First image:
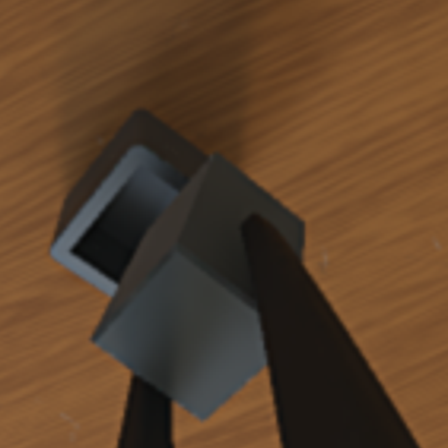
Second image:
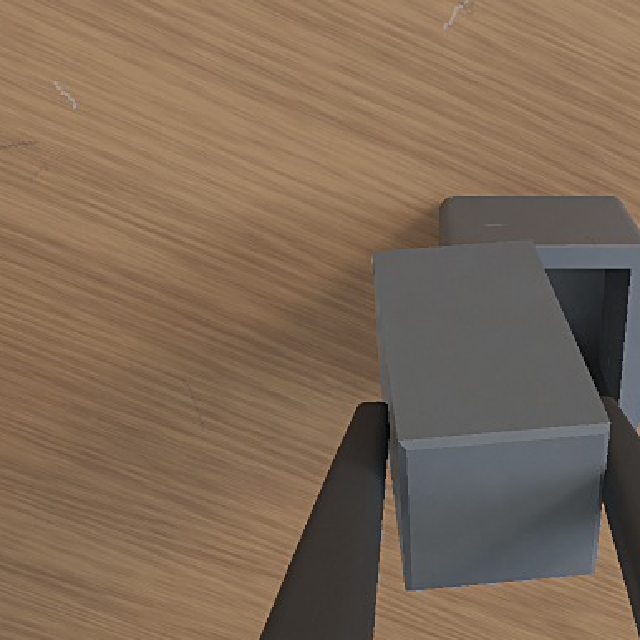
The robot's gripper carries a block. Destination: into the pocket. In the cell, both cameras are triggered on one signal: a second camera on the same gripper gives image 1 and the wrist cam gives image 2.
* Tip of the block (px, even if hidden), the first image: (225, 224)
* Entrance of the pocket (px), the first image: (150, 242)
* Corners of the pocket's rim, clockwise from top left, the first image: (139, 164), (234, 233), (160, 313), (68, 251)
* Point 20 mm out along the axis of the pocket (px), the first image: (150, 281)
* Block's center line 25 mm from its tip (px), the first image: (211, 272)
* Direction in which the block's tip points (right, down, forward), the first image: [0.22, -0.42, 0.88]
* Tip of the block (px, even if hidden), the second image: (452, 311)
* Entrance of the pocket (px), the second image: (543, 344)
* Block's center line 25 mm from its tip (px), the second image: (473, 395)
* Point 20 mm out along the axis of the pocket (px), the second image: (555, 393)
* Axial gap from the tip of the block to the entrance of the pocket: 6.4 mm
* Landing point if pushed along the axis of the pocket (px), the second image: (451, 298)
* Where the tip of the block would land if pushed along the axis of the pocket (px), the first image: (223, 214)

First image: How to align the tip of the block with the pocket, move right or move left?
Left

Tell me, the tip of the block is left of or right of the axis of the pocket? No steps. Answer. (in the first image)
Right

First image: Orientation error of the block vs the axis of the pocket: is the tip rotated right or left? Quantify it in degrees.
12° right

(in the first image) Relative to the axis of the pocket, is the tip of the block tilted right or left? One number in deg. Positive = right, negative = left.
12

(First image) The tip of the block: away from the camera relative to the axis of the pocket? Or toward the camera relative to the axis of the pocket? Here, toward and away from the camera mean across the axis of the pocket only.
Toward

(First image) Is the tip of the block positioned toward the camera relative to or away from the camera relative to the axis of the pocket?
Toward

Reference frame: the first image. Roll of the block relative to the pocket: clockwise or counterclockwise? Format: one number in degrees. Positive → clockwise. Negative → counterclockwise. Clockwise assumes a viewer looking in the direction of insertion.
-2

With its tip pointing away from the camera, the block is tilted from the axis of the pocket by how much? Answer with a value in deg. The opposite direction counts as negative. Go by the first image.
2

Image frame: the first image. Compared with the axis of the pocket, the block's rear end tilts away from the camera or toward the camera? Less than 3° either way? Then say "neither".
neither

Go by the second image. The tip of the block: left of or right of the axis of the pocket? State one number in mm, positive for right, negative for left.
-15.3

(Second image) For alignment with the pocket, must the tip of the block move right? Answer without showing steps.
Yes

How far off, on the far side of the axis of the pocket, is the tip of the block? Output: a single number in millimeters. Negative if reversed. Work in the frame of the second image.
-12.0

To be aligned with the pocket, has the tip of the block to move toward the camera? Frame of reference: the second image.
No
